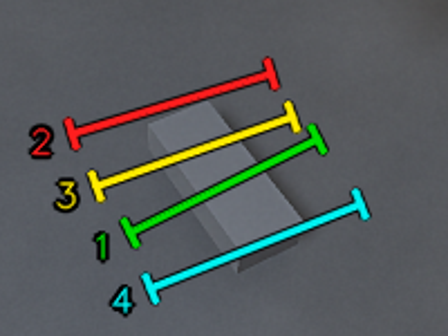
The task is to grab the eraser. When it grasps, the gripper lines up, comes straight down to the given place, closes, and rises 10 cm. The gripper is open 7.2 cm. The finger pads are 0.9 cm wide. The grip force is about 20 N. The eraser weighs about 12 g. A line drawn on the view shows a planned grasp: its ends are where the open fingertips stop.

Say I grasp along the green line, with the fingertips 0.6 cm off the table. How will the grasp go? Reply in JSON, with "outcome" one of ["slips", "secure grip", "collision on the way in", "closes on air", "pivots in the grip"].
{"outcome": "secure grip"}
